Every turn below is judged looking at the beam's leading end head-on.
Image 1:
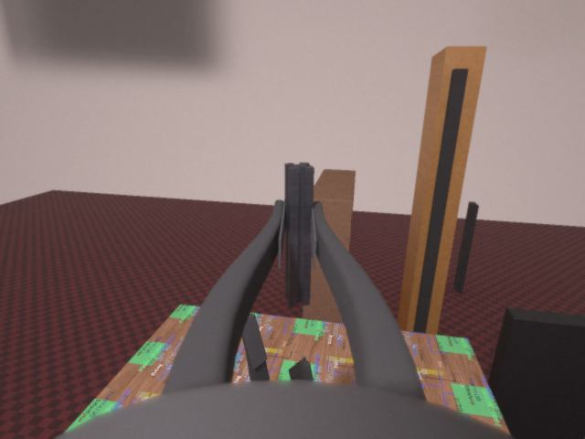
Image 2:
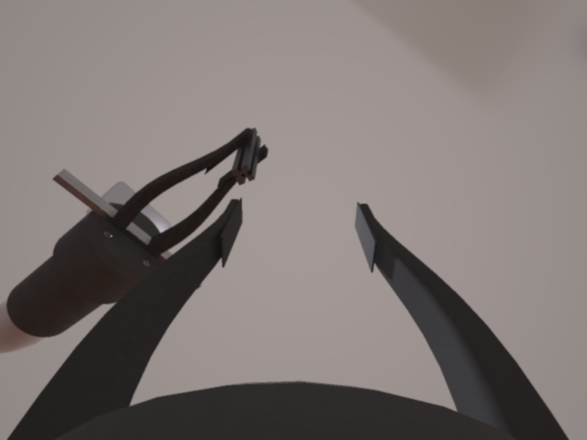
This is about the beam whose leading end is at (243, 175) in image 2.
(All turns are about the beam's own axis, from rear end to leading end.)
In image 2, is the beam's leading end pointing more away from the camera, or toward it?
Toward

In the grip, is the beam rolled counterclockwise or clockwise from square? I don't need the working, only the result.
Clockwise
